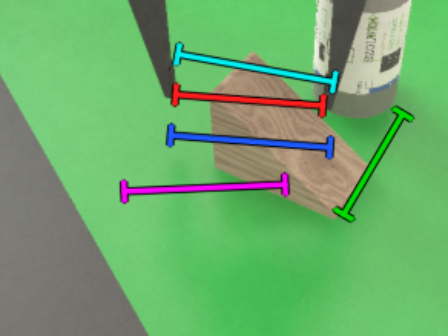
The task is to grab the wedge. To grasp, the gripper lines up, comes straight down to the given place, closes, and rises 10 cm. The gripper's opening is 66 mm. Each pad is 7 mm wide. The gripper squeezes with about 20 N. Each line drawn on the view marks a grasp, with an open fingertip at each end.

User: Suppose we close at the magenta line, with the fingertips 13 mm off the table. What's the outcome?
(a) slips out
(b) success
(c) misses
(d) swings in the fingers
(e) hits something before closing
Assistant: e
